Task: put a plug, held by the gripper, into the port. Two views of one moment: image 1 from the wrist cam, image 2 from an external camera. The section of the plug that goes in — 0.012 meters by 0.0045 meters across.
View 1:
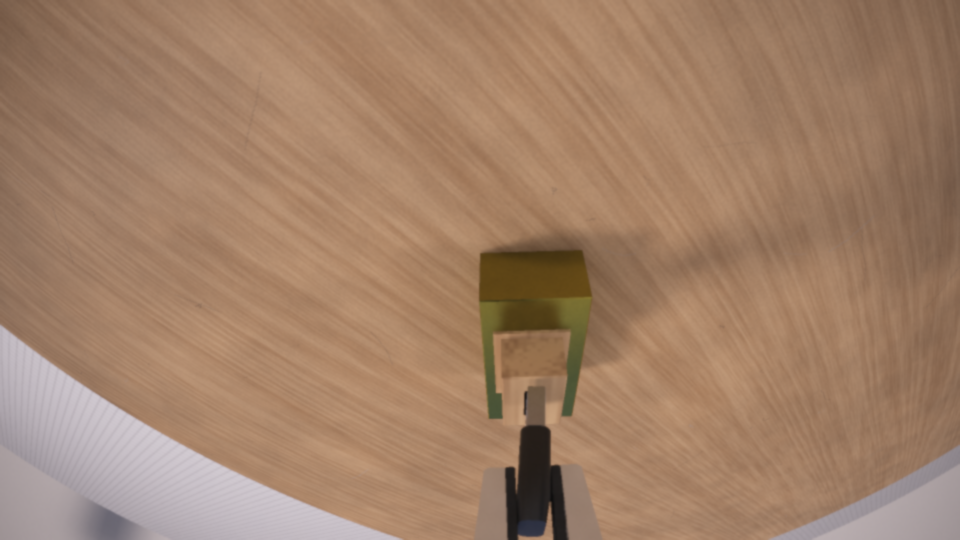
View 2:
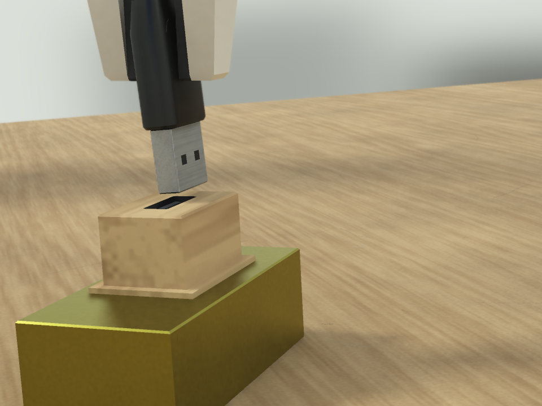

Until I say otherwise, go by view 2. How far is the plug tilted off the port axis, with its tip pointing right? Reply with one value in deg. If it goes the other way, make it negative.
+4

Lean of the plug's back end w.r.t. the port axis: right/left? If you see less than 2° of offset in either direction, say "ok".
Left

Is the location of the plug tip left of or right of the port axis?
Right

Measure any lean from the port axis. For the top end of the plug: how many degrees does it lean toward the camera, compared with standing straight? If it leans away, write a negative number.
-2°

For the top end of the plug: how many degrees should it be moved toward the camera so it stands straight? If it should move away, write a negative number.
+2°

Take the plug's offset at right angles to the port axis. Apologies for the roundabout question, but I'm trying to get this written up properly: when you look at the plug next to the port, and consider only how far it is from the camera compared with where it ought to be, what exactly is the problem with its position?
It's too far from the camera

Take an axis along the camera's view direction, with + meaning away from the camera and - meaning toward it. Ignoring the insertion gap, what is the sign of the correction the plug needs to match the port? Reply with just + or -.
-
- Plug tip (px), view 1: (535, 398)
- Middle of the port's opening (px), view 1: (533, 403)
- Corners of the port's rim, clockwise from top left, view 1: (524, 390), (543, 390), (541, 414), (523, 415)
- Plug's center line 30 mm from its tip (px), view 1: (532, 507)
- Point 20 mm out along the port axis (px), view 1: (536, 470)
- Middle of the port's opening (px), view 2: (170, 202)
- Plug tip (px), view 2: (183, 187)
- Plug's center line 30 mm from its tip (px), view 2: (162, 27)
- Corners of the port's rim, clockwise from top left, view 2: (142, 208), (173, 196), (197, 196), (167, 209)
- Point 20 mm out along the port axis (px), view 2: (162, 93)
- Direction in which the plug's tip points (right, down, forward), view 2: [0.12, 0.98, 0.16]
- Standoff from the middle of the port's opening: 1.8 mm
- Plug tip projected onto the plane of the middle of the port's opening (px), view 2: (184, 197)
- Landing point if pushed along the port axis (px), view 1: (535, 392)
